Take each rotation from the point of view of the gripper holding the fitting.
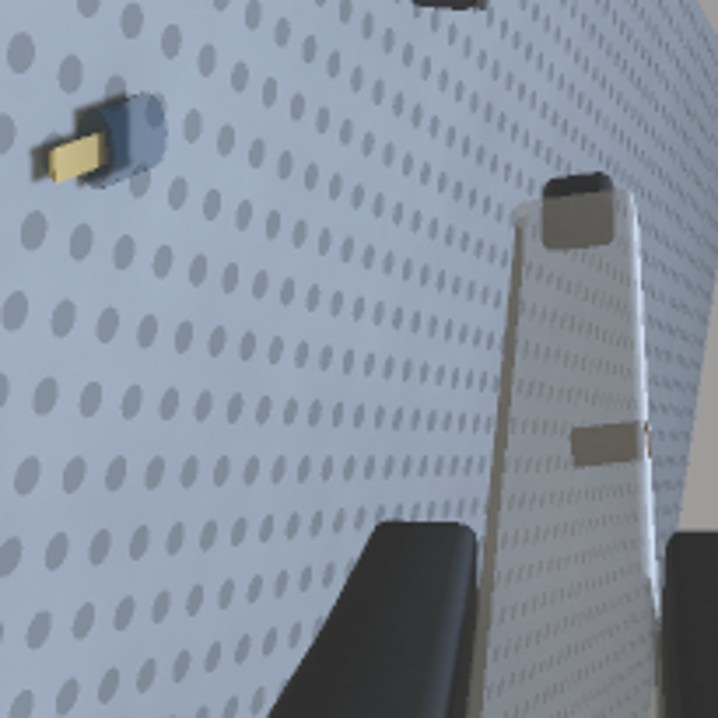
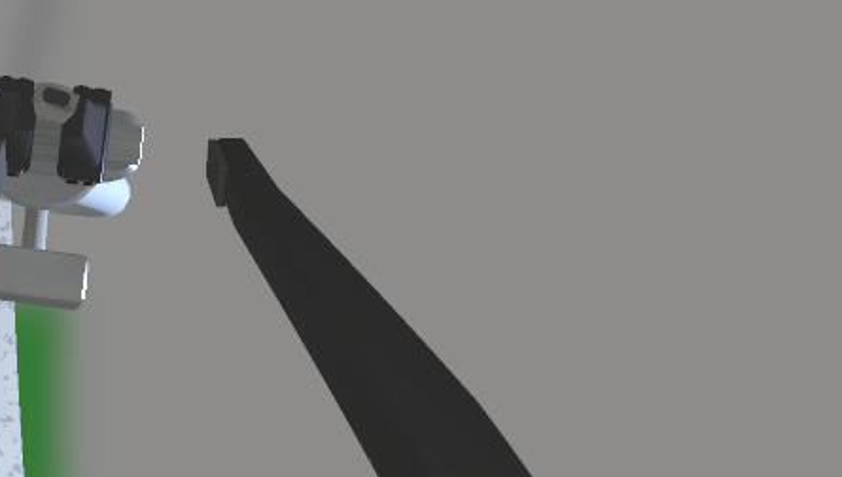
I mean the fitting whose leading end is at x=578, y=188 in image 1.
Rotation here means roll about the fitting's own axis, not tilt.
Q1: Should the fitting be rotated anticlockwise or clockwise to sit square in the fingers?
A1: clockwise
